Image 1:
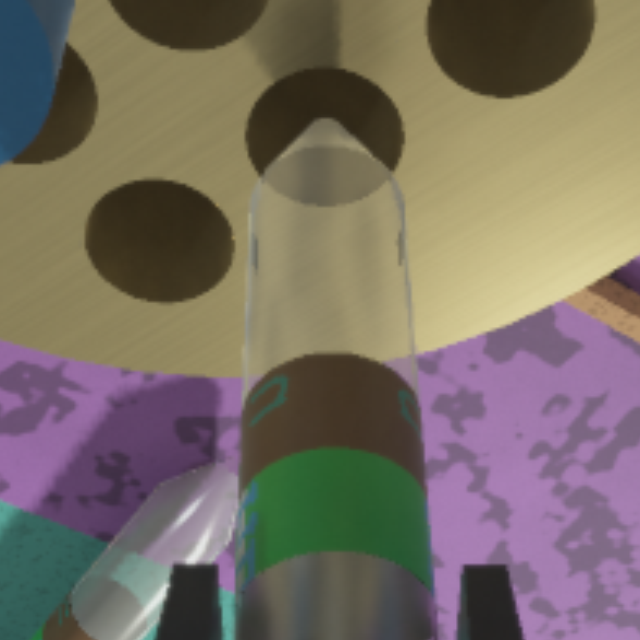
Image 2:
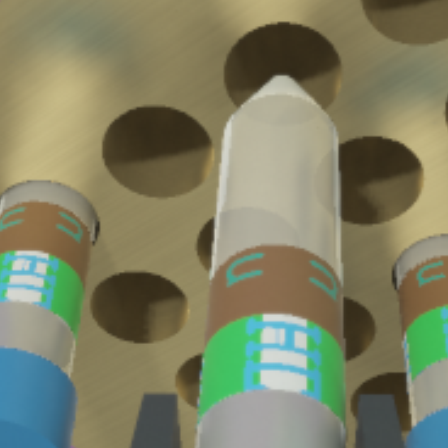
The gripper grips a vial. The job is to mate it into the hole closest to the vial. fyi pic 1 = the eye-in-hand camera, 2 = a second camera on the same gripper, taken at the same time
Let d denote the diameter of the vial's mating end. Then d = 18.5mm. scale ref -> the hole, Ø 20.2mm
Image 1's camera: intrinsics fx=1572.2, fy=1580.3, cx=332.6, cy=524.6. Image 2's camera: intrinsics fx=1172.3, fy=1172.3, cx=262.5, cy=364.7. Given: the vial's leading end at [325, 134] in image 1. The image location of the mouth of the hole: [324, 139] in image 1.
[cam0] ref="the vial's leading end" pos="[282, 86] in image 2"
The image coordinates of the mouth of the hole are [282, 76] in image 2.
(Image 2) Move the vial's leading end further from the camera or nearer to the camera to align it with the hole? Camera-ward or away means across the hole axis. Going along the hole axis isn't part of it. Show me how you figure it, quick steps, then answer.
Image 2: leading end at [282, 86], hole at [282, 76]
Image 1: leading end at [325, 134], hole at [324, 139]
Let g be the gap along the axis, d the offset away from image 2's camera, and s the offset to the right in image 2
s ≈ -0.1 mm
In image 2 it looks 1.8 mm out along the axis: 0.53 g + 0.85 d = 1.8
In image 1 it looks -0.6 mm out along the axis: 0.54 g - 0.84 d + 0.03 s = -0.6
Solving: g = 1.1 mm, d = 1.4 mm
Answer: nearer

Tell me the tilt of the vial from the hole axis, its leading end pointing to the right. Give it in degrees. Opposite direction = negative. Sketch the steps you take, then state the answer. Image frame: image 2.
Leading end at [282, 86]
50 mm back along its center line: [276, 282]
If it were straight, that would be at [283, 284]
The difference has a component of 7.8 px to the left
At about 7.12 px/mm, that's 7.8 / 7.12 = 1.1 mm
Its rear end leans asin(1.1 / 50) = 1° that way, so its leading end points to the right
Answer: 1
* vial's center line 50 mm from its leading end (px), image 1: [330, 403]
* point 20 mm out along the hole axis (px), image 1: [323, 233]
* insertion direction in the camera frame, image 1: [0.01, -0.72, 0.69]
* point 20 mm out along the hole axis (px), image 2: [283, 145]
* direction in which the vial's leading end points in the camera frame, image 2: [0.03, -0.71, 0.70]
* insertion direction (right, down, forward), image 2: [0.01, -0.72, 0.69]
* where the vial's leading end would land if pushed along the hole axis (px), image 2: [282, 83]
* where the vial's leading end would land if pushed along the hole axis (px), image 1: [325, 129]

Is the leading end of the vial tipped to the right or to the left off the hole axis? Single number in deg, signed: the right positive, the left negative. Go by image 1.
-1
